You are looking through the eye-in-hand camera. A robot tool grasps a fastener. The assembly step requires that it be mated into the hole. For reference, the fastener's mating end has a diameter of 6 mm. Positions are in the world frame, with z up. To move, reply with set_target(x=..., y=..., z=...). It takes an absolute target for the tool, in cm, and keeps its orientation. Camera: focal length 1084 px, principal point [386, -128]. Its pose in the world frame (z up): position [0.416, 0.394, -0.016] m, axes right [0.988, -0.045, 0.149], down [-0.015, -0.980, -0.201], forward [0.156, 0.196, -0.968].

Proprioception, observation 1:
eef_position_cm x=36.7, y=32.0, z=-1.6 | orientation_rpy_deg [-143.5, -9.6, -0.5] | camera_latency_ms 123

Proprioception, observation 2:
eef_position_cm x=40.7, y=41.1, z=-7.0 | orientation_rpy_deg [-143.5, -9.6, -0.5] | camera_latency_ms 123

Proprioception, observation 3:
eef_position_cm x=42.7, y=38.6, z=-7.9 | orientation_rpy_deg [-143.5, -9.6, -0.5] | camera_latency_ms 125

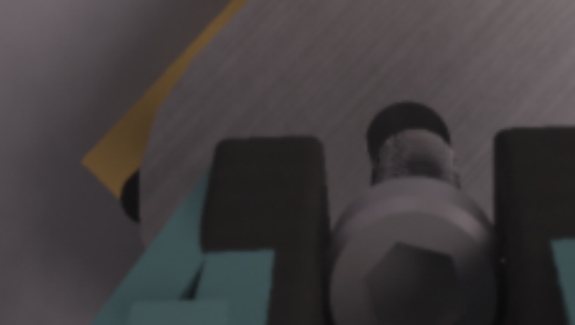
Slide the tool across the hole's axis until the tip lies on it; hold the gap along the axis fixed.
set_target(x=42.6, y=38.3, z=-8.0)
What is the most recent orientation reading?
[-143.5, -9.6, -0.5]
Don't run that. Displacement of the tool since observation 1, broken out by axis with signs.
x=6.0, y=6.6, z=-6.3
